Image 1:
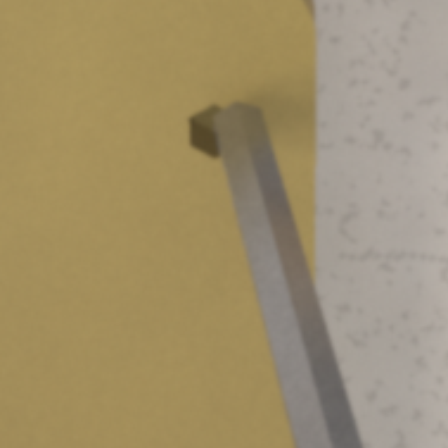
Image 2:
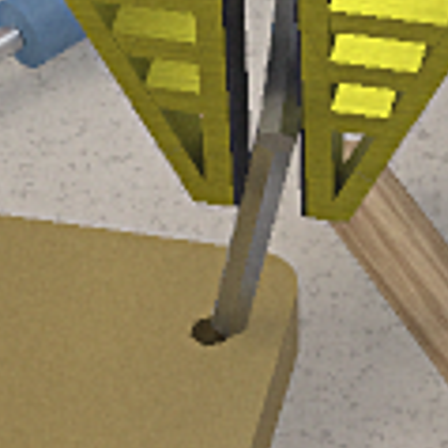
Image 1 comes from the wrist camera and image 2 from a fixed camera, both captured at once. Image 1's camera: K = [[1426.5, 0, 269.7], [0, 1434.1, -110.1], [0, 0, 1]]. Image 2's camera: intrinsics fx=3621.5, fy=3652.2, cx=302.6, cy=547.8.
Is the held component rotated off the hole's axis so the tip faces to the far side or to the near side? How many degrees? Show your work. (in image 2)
If it were straight, the held component would be seen about 44° from end-on
It's seen about 24° from end-on
Its rear end leans 44 - 24 = 20° to the near side, so its tip points to the far side
=> 20 deg to the far side
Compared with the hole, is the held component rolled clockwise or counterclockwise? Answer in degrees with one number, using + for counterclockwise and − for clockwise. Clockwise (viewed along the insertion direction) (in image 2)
+7
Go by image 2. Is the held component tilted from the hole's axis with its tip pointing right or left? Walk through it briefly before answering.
Tip at (229, 320)
50 mm back along its center line: (273, 145)
If it were straight, that would be at (212, 18)
The difference has a component of 53.0 px right
At about 8.78 px/mm, that's 53.0 / 8.78 = 6.0 mm
Its rear end leans asin(6.0 / 50) = 7° that way, so its tip points left
=> left
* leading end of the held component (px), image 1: (237, 120)
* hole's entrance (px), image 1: (214, 131)
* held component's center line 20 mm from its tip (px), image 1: (282, 283)
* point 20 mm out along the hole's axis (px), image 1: (200, 231)
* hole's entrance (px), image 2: (210, 331)
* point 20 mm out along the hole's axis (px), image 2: (203, 217)
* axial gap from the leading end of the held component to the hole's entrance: 0.9 mm
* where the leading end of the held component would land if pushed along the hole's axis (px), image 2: (229, 325)
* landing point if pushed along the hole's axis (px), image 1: (237, 116)
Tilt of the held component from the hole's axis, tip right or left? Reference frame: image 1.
left
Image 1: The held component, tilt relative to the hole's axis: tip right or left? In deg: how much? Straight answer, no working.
14 deg left
